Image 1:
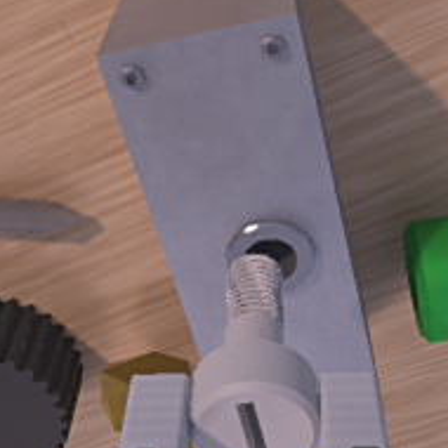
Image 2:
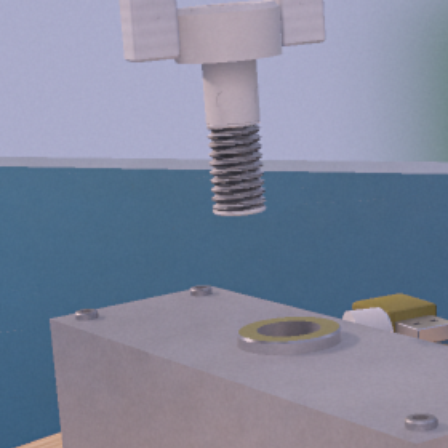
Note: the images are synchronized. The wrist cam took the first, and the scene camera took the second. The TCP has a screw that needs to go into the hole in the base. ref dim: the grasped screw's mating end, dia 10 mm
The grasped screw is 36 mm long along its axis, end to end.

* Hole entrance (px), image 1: (270, 261)
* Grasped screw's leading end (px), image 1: (254, 274)
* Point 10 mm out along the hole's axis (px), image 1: (271, 292)
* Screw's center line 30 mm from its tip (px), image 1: (254, 401)
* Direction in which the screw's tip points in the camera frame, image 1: [0.00, -0.47, 0.88]
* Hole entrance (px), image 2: (288, 328)
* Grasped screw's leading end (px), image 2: (239, 211)
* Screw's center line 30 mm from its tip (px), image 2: (227, 42)
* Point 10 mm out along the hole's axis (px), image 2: (285, 273)
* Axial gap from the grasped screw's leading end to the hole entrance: 19.9 mm
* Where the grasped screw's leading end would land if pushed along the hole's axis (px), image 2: (246, 318)
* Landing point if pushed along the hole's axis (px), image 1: (254, 213)
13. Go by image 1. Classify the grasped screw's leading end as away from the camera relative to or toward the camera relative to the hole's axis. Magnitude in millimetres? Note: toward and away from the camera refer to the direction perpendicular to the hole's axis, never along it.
Toward, 12.2 mm
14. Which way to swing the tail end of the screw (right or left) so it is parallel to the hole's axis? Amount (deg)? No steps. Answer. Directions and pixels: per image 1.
0°
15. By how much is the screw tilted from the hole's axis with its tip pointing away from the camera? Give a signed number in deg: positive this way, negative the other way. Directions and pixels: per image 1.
0
